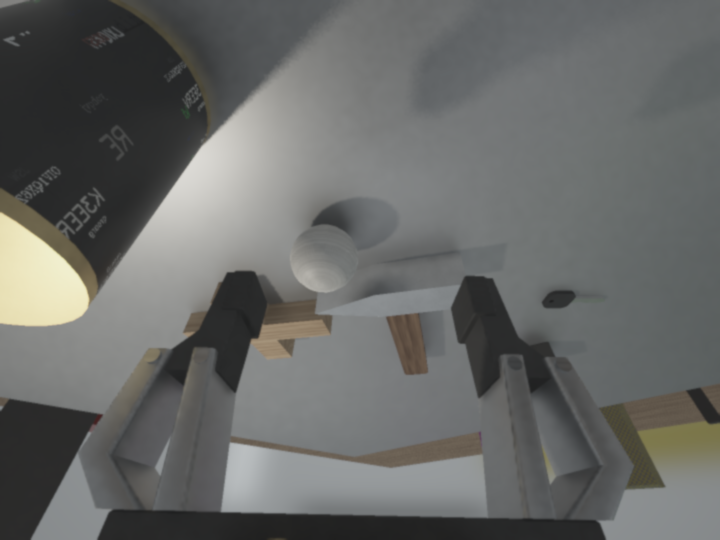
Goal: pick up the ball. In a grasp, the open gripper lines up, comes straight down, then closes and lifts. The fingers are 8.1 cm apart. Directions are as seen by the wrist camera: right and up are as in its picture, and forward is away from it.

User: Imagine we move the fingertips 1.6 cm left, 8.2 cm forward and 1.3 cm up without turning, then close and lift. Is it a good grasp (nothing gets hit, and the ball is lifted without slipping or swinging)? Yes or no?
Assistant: Yes

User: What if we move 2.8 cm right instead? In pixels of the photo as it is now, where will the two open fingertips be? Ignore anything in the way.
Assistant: (328, 288) and (522, 292)

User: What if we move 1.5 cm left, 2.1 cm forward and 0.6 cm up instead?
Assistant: (244, 273) and (411, 277)

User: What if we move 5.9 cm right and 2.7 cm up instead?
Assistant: (404, 222) and (598, 227)

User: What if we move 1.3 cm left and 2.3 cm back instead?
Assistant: (202, 291) and (438, 296)
